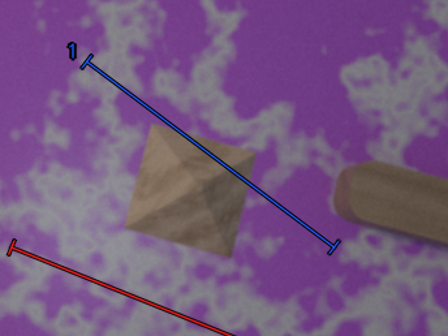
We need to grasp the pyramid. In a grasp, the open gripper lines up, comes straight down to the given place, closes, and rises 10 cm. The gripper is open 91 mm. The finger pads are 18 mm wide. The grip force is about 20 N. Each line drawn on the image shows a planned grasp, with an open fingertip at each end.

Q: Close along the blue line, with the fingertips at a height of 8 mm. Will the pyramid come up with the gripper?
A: No.
